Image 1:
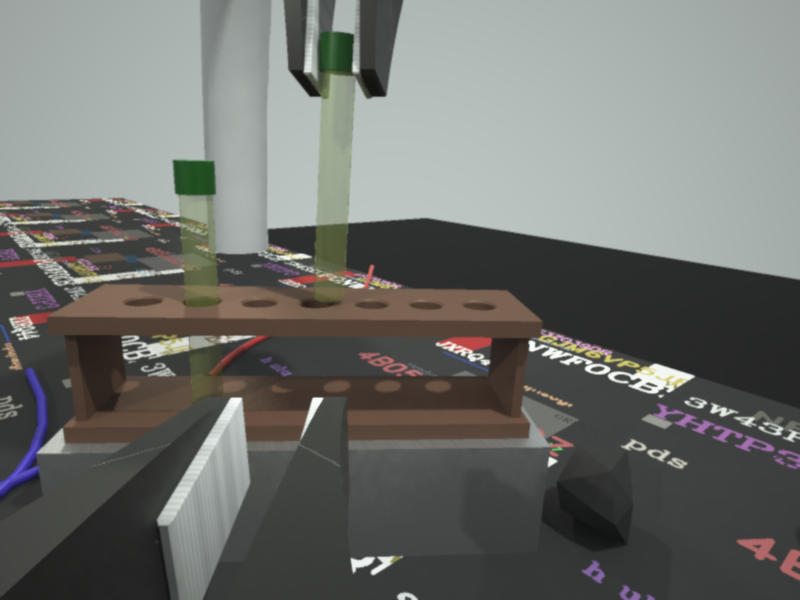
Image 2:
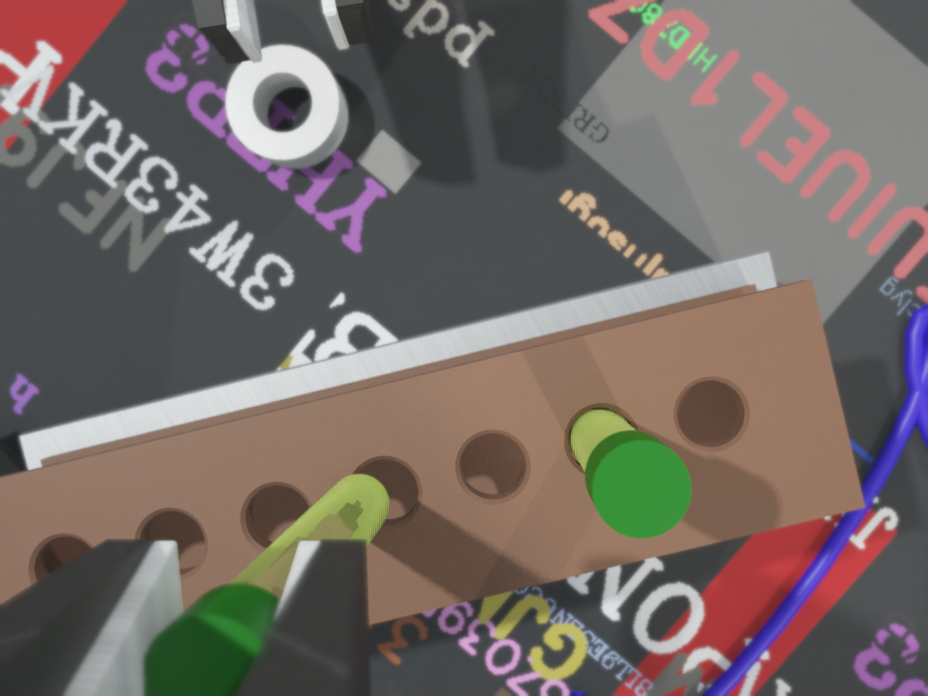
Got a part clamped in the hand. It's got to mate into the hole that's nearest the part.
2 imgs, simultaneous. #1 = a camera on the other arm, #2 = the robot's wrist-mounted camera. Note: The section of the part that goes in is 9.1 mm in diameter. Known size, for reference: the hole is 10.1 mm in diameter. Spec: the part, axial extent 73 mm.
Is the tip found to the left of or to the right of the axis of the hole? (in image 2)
left

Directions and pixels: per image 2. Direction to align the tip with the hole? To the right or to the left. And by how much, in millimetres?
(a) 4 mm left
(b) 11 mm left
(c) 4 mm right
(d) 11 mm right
c

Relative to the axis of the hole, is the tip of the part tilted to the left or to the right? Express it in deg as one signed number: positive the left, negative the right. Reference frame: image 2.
-2

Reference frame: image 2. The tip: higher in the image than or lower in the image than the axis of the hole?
lower

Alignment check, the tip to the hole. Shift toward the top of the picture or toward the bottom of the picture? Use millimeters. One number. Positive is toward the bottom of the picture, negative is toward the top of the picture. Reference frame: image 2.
-1
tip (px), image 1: [328, 298]
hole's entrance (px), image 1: [316, 303]
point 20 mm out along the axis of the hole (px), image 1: [316, 237]
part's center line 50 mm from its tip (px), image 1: [336, 127]
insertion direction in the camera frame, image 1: [-0.04, 0.96, 0.27]
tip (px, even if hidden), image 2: [360, 502]
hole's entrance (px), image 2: [384, 493]
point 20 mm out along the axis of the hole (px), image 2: [369, 520]
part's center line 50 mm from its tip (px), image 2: [279, 598]
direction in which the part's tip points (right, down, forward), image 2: [0.06, -0.04, 1.00]
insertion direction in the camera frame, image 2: [0.03, -0.04, 1.00]
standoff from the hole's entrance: 1 mm
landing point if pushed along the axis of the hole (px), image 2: [361, 501]
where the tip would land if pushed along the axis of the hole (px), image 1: [328, 302]

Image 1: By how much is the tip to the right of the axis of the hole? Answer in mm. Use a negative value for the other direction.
4

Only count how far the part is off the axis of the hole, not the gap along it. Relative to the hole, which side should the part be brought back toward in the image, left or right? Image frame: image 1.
Left

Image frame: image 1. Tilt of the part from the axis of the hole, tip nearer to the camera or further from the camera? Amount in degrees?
further, 1°
